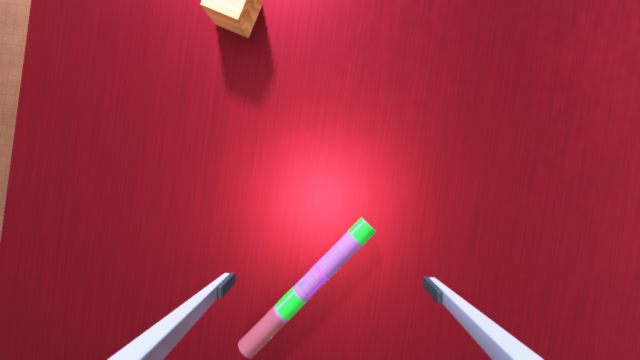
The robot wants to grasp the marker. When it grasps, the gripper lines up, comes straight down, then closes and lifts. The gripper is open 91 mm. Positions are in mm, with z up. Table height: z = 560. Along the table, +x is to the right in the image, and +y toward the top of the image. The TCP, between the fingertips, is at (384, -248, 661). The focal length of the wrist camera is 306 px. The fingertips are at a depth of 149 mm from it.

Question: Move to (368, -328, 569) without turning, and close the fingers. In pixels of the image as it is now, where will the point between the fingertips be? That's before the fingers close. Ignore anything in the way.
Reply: (306, 340)

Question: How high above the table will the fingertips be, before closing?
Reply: 9 mm

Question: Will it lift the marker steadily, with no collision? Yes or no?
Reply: No
